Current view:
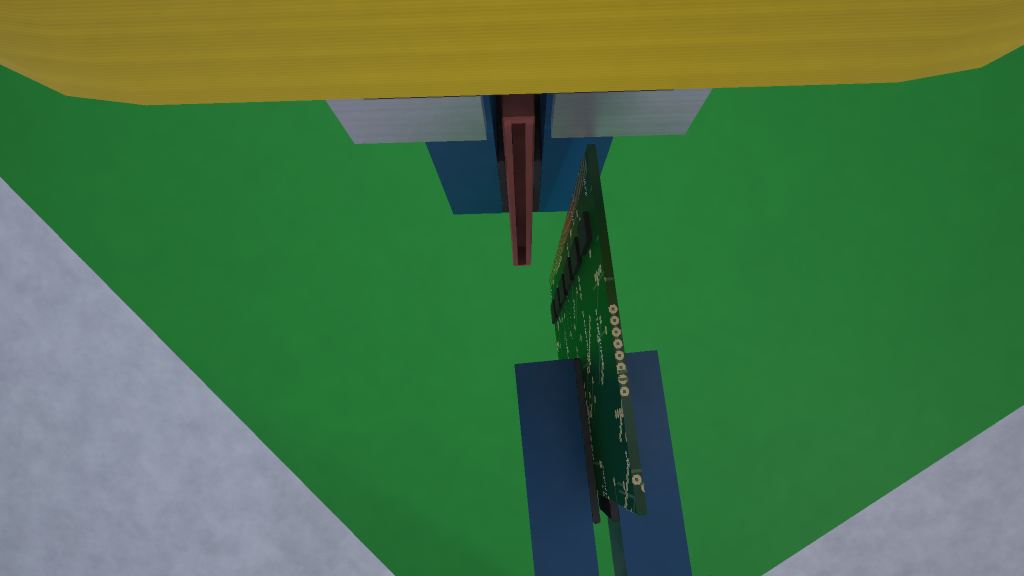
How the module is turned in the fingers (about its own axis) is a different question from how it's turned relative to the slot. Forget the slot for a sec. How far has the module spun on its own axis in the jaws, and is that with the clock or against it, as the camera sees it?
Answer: 2 degrees with the clock

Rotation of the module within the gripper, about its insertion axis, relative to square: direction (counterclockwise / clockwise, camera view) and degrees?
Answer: clockwise, 2°

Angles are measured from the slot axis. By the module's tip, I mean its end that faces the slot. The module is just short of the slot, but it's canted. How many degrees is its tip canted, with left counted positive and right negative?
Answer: +4°

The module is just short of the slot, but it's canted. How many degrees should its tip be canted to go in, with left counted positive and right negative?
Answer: -4°

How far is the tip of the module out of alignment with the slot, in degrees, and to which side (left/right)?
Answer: 4 degrees, left

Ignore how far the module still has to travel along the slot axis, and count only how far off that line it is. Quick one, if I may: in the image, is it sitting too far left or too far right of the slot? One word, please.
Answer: right

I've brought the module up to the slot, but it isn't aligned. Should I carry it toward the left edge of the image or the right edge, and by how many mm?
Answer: The left edge, 11 mm

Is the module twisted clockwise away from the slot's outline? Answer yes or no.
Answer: Yes

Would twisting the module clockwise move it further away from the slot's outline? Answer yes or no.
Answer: Yes
